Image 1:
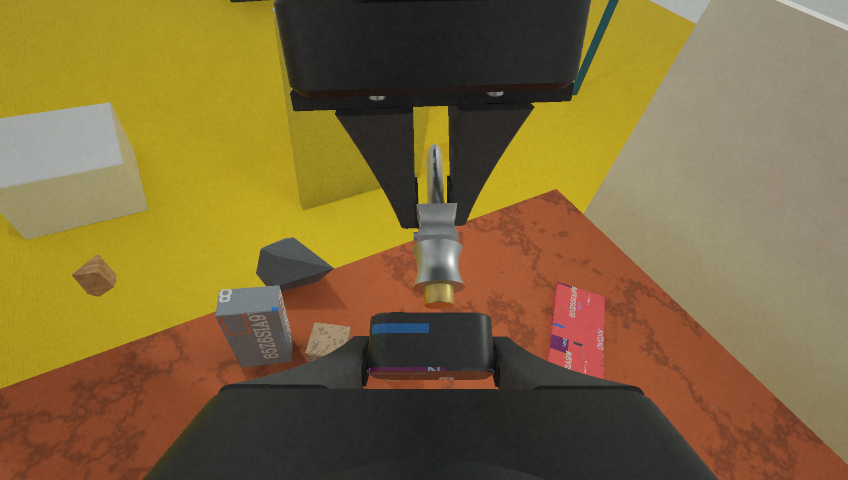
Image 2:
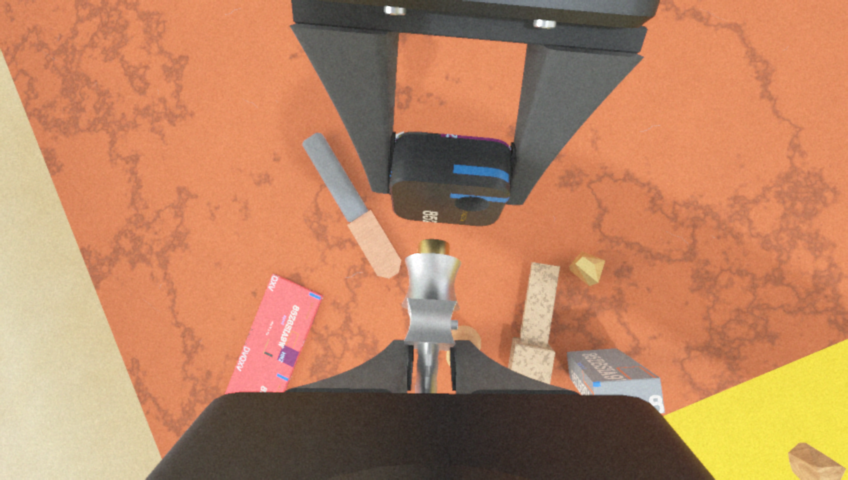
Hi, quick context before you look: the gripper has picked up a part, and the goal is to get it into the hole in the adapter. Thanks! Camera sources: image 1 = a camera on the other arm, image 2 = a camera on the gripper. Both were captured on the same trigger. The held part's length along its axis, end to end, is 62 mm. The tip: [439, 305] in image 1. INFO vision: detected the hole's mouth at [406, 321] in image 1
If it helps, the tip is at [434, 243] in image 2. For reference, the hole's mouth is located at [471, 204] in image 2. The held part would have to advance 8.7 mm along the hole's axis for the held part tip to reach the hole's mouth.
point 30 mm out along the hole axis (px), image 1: [409, 232]
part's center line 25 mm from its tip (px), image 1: [437, 240]
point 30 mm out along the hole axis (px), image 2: [466, 299]
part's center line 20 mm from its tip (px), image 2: [430, 302]
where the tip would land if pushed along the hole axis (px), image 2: [436, 220]
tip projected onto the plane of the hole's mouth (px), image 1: [439, 330]
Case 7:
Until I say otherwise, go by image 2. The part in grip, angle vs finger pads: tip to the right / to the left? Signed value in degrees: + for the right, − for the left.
3
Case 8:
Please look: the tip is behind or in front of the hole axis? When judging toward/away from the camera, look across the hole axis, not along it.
behind
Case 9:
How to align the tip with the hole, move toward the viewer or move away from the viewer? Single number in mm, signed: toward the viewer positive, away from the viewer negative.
14.9
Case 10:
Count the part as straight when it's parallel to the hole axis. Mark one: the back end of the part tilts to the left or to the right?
right
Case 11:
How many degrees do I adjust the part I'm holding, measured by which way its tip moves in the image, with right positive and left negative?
2°
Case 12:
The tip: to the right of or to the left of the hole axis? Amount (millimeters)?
left, 11.2 mm
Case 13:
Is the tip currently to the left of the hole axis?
yes
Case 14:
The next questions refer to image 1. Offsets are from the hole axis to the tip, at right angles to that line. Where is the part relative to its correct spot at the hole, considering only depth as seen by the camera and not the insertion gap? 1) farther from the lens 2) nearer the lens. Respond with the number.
1
